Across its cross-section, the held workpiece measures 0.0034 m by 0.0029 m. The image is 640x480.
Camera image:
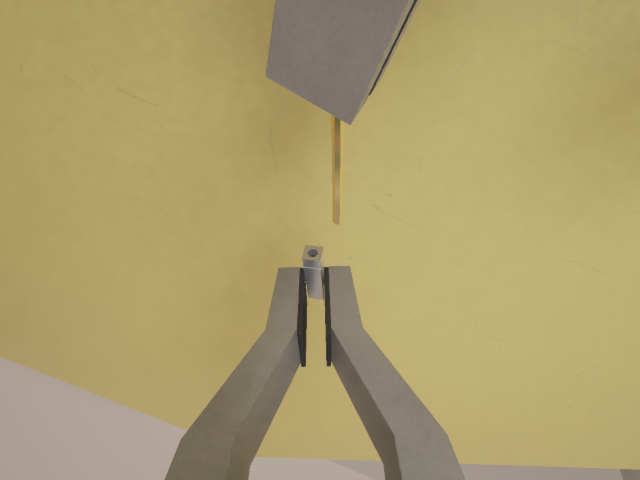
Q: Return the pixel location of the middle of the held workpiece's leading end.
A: (337, 222)

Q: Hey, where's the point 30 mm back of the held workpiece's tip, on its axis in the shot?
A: (337, 149)

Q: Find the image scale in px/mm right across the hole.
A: 2.7

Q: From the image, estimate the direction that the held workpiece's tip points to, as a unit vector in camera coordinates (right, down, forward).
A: [0.04, 0.68, 0.74]

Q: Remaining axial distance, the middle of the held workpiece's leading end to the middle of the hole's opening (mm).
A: 9.2 mm

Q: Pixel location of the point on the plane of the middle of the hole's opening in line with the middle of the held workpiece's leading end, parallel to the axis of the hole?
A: (337, 238)

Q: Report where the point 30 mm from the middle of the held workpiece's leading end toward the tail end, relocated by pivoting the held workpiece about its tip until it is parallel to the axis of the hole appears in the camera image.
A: (335, 153)

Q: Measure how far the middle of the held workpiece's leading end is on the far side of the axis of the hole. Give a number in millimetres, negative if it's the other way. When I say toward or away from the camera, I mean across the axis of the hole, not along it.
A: 6.3

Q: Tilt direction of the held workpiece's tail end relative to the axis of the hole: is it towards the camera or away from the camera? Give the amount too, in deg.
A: away, 4 deg

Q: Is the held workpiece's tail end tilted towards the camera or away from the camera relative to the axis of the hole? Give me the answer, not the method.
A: away

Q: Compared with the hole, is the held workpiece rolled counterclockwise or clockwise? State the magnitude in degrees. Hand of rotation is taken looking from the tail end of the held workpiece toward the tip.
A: Hard to tell from this view: somewhere between 15 deg clockwise and 18 deg counterclockwise. I'd look again from closer, or from another side.
